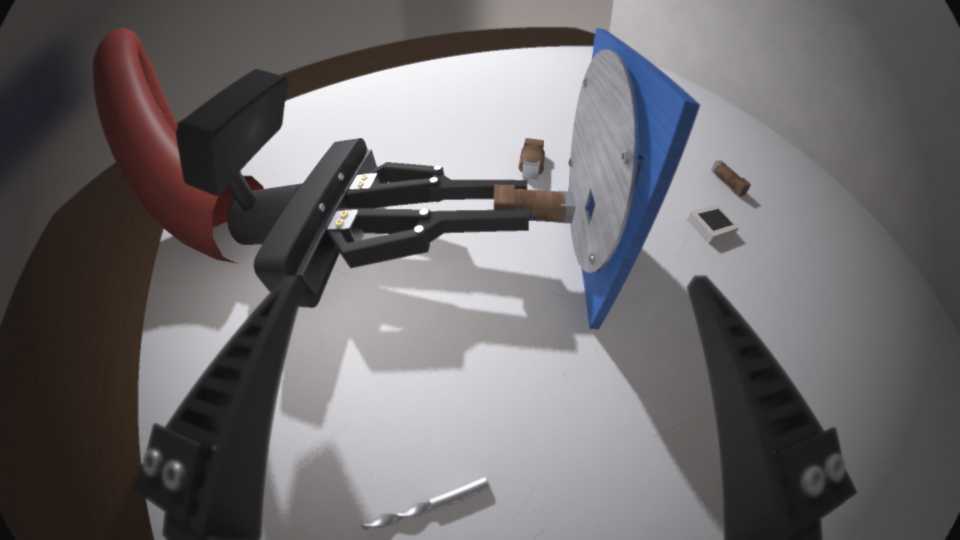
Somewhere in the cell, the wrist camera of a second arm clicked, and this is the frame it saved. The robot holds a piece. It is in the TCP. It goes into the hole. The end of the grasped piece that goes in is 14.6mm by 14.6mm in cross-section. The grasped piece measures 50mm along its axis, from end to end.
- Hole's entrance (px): (589, 206)
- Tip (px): (572, 207)
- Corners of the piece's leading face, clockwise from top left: (572, 192), (575, 206), (571, 222), (569, 208)
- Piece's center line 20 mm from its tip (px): (541, 205)
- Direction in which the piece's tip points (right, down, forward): [1.00, 0.05, -0.05]
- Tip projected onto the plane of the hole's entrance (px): (583, 208)
